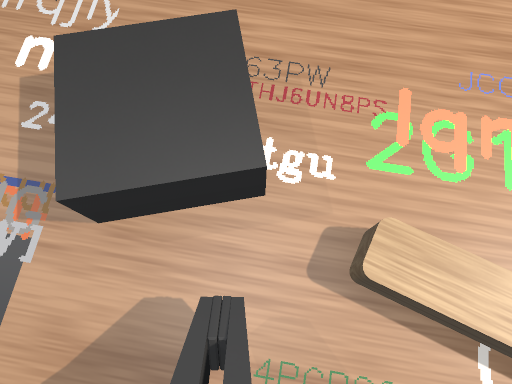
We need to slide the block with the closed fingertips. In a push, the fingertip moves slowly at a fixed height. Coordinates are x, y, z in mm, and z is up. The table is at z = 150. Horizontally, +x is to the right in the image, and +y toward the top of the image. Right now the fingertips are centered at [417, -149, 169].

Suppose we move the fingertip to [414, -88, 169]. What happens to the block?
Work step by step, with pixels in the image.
The push goes from [223, 311] to [218, 115].
In the image, it goes mostly up.
The center of mass is at [165, 119]. Projected to the push's height, it's at [162, 113].
The push's line passes right of the center of mass.
Pushing up, right of the center of mass, turns it counterclockwise.
Answer: It slides, and turns counterclockwise by about 25° (seen from above).

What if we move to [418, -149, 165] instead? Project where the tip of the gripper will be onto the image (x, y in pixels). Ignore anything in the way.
[227, 310]
